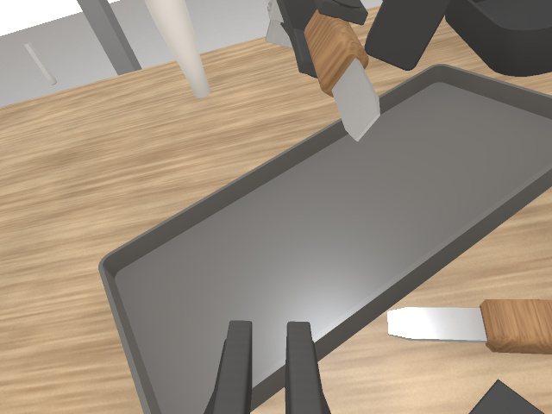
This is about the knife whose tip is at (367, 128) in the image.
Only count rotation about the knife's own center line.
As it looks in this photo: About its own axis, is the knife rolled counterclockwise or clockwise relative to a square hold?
clockwise
